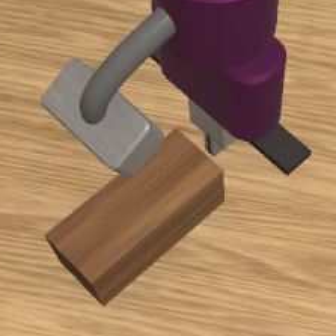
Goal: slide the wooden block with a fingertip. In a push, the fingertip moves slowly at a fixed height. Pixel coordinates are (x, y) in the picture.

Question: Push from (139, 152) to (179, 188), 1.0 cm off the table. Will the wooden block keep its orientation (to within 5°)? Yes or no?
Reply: No
